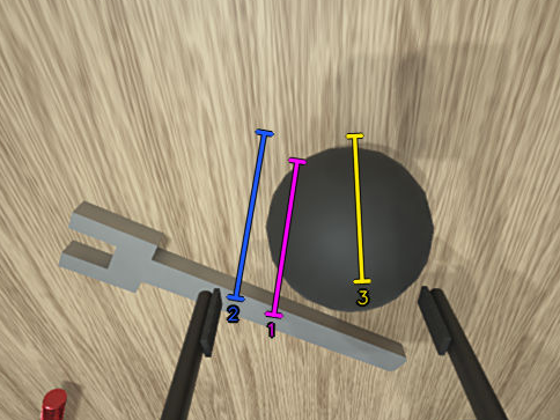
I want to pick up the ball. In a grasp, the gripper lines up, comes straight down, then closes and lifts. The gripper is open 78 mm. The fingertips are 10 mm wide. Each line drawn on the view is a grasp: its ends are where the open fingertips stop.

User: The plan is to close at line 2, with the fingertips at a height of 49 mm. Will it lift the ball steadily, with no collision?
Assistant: No
